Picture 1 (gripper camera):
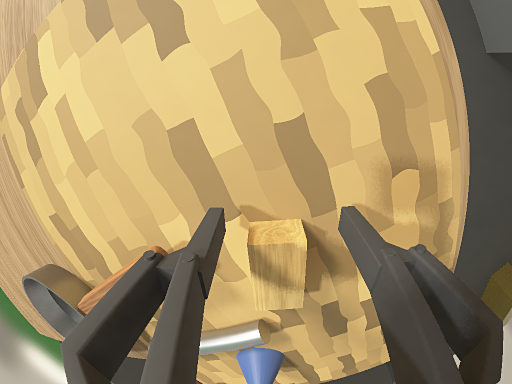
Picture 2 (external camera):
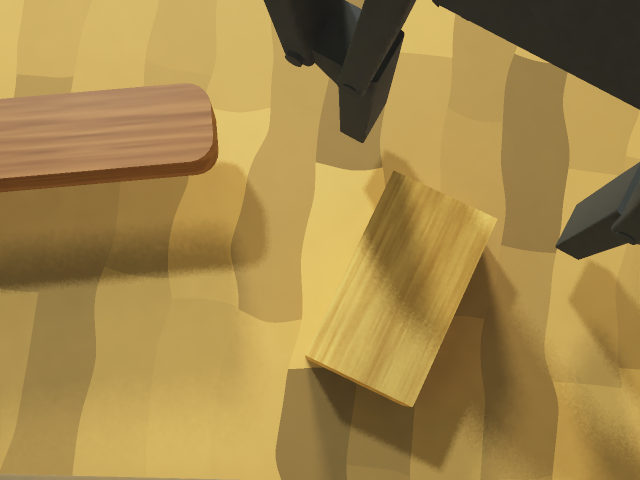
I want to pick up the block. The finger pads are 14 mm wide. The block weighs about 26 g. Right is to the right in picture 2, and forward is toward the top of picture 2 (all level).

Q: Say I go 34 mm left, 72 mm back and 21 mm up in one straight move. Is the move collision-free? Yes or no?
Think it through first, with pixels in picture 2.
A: Path of the gripper's tip: (469, 173) to (353, 439)
Height above the table: 18 mm to 39 mm
Nothing is in the way.
Answer: Yes
